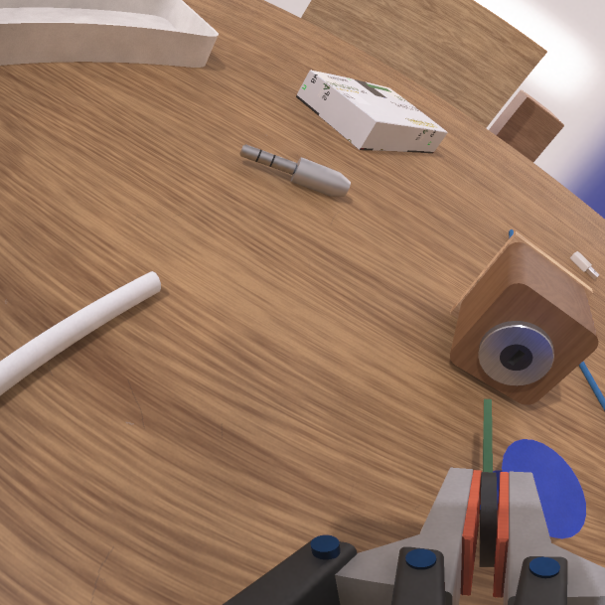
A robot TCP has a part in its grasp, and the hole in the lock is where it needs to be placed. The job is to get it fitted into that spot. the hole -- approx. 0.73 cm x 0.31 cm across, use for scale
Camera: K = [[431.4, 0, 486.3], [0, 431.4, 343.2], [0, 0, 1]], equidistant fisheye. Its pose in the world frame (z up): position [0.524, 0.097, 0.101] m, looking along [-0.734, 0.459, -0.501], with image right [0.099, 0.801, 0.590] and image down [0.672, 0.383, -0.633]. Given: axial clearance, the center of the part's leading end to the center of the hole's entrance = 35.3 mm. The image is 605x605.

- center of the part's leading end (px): x=487, y=401
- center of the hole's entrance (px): x=516, y=357
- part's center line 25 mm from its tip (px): x=487, y=463
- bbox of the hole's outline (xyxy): [507, 349, 525, 365]
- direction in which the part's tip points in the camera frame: [0.00, -0.52, 0.85]
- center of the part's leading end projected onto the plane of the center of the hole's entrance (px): x=493, y=334
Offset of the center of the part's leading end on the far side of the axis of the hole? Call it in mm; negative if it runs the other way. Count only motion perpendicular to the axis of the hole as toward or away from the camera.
-10
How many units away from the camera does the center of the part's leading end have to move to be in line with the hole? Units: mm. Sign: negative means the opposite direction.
10
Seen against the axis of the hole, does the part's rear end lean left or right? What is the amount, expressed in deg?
right, 3 deg
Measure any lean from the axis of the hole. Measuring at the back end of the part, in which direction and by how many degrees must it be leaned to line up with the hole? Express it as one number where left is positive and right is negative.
+3°
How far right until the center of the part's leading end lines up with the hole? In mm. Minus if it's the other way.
9
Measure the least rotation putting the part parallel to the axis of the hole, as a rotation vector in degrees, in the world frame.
[1, 5, 0]
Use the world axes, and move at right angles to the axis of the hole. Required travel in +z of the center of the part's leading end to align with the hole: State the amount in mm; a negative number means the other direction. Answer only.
-3
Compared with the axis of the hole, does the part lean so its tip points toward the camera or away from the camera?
away
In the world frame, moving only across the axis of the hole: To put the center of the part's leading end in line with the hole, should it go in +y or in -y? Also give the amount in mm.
+y, 13 mm
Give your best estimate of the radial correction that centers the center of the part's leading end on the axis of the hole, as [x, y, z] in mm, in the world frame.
[2.6, 12.8, -3.2]
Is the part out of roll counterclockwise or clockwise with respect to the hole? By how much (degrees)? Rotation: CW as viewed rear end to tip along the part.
counterclockwise, 35 deg
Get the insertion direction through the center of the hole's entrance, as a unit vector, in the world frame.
[-0.98, 0.20, 0.00]
